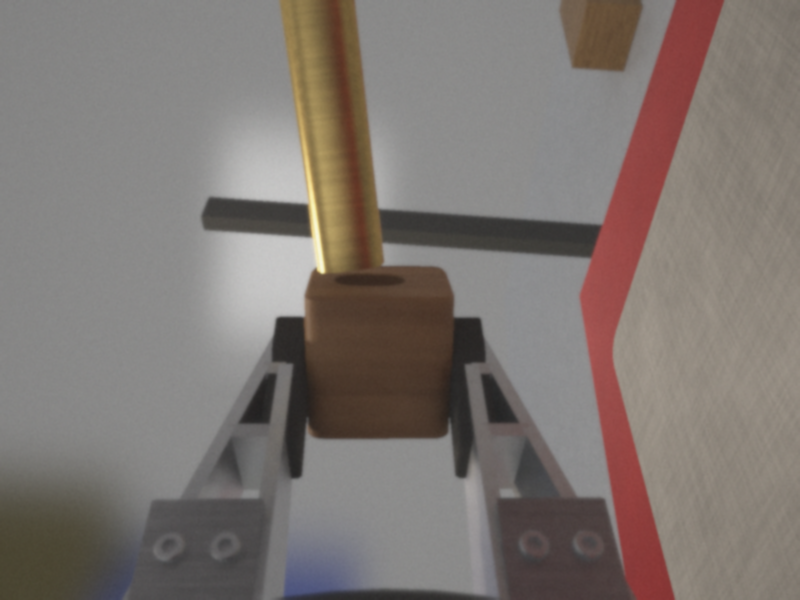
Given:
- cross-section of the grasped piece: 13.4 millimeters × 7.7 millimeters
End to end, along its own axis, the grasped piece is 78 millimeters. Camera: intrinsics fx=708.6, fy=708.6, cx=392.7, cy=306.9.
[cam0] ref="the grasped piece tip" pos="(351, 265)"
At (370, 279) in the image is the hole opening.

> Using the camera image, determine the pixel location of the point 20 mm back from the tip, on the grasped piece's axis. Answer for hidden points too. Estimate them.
(338, 165)
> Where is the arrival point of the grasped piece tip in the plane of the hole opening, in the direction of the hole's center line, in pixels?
(351, 279)
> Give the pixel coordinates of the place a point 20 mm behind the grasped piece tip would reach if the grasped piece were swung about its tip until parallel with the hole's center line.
(350, 164)
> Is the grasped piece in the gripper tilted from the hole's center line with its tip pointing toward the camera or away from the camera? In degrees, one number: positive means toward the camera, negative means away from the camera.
0
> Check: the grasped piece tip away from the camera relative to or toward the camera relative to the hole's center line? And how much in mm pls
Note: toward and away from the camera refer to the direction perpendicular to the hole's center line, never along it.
0 mm
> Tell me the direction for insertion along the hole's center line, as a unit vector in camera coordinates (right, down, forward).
[-0.01, 0.95, 0.32]
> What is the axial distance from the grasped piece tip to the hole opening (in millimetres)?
3
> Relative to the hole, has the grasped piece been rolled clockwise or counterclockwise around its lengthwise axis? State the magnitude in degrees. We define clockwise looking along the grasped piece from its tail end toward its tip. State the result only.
2° counterclockwise
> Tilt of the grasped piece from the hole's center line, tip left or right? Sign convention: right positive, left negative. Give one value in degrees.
7
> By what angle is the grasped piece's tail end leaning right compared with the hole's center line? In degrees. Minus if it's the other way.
-7
